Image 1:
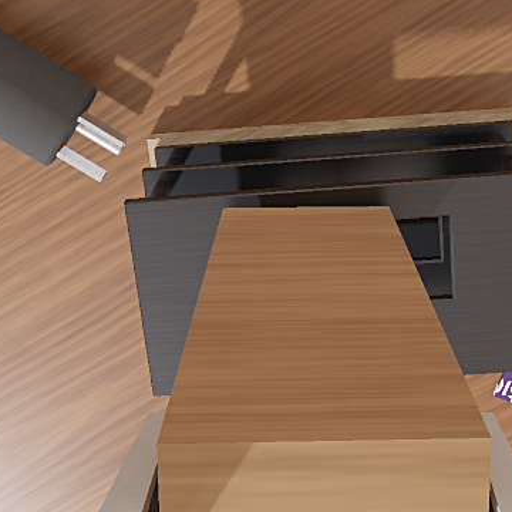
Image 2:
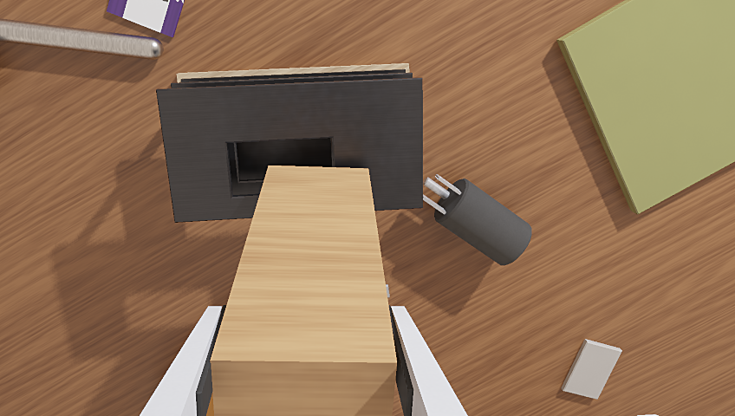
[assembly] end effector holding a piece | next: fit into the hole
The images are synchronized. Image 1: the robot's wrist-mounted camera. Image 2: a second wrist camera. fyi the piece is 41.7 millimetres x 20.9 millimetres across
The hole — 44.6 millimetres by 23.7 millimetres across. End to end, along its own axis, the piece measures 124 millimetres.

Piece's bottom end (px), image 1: (306, 247)
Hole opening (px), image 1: (367, 264)
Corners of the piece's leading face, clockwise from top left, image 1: (223, 208), (388, 206), (387, 285), (225, 287)
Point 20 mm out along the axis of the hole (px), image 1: (370, 298)
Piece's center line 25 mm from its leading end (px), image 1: (308, 277)
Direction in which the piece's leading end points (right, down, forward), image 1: [-0.03, -0.20, 0.98]
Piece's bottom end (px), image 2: (318, 189)
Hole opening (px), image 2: (281, 167)
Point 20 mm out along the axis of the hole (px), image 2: (279, 179)
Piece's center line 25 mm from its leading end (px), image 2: (316, 215)
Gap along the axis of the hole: 6.4 mm
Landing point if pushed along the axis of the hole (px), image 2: (318, 185)
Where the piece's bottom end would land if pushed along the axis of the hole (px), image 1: (306, 237)

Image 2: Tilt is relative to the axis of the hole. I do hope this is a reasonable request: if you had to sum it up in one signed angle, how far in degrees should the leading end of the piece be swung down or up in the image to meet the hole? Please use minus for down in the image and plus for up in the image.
-7°

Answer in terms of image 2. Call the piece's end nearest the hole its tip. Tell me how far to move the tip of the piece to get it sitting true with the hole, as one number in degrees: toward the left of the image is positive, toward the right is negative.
2°

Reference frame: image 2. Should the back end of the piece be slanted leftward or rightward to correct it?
It should be slanted rightward.

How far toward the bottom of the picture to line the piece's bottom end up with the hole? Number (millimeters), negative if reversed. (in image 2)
-8.4

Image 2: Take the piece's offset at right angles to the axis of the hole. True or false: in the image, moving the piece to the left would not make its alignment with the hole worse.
True

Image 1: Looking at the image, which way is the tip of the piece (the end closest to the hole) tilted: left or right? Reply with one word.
left

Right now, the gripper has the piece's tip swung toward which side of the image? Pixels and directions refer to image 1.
Left
